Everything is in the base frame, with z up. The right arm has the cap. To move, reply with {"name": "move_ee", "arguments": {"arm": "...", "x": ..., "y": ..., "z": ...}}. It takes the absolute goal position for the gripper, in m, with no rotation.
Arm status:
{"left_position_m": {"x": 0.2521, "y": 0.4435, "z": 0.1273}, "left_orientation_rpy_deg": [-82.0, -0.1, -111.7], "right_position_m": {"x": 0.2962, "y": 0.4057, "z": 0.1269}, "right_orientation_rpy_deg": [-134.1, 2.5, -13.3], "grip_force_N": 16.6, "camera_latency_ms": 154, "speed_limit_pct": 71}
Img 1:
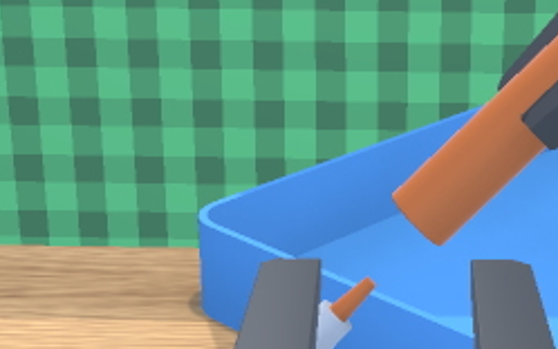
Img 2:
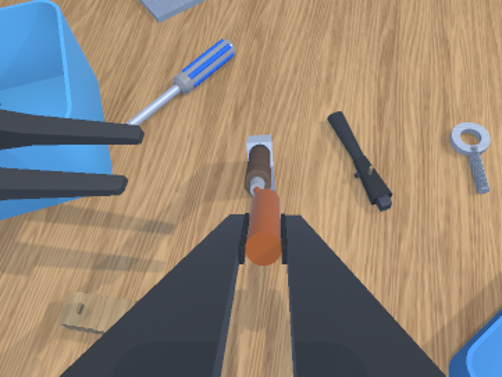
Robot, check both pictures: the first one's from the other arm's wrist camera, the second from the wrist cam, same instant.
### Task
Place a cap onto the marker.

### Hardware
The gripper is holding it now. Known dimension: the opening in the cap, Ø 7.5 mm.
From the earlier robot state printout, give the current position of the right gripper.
{"x": 0.2962, "y": 0.4057, "z": 0.1269}
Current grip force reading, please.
16.6 N
